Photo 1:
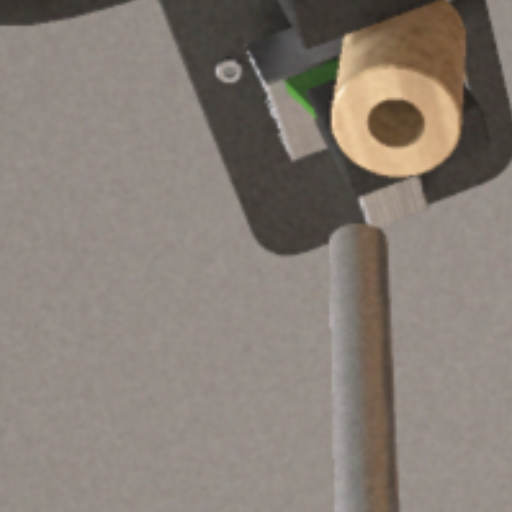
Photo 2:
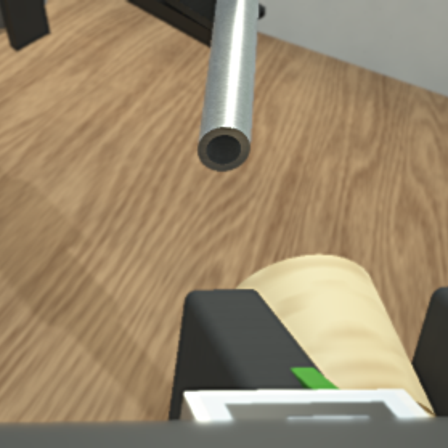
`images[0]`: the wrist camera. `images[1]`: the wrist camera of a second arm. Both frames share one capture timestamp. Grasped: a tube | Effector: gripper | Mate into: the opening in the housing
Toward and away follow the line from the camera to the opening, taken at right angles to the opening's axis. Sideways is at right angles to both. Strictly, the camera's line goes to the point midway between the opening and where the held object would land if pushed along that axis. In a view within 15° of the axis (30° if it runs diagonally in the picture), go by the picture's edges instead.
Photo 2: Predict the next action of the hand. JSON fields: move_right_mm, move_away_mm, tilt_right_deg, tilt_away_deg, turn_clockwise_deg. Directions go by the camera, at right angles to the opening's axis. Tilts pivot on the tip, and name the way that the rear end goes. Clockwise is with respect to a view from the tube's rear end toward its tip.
{"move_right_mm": 1.3, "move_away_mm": 3.5, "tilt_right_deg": -12, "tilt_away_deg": -9, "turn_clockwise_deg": 0}
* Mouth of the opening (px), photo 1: (396, 123)
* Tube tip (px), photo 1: (358, 241)
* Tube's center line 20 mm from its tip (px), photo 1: (362, 364)
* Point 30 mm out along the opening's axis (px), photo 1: (382, 244)
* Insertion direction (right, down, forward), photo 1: [0.03, -0.70, 0.71]
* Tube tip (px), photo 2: (223, 149)
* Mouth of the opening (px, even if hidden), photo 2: (293, 309)
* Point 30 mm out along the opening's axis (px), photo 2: (241, 172)
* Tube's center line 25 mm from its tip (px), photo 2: (231, 71)
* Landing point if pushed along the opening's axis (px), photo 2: (276, 296)
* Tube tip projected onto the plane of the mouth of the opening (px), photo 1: (375, 110)
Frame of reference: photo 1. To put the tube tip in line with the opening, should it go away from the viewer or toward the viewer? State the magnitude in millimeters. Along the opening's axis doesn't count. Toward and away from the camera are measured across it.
Away, 1.8 mm
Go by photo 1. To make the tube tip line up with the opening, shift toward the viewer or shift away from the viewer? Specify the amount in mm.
Away, 1.8 mm
